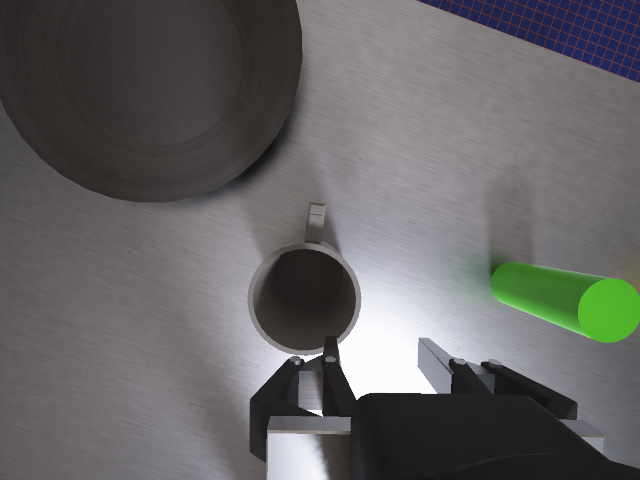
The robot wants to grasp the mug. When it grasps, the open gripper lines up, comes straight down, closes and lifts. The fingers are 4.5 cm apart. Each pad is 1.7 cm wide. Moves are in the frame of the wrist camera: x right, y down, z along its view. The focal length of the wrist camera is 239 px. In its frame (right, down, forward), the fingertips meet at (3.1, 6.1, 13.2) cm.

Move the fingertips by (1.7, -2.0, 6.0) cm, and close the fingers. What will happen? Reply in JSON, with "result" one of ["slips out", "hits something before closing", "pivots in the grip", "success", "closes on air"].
{"result": "hits something before closing"}

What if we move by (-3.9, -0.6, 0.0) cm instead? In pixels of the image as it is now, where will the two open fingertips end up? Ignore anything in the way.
(264, 339) and (346, 341)

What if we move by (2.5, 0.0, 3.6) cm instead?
(368, 326) and (431, 328)

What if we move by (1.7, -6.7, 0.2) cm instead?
(367, 229) and (447, 230)

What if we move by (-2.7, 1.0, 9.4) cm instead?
(300, 315) and (348, 316)

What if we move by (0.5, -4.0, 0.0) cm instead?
(344, 277) and (426, 279)

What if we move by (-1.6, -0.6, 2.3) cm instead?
(309, 324) and (378, 326)

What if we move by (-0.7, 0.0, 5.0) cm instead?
(322, 320) and (381, 321)

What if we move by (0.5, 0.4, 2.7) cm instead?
(340, 337) and (408, 338)
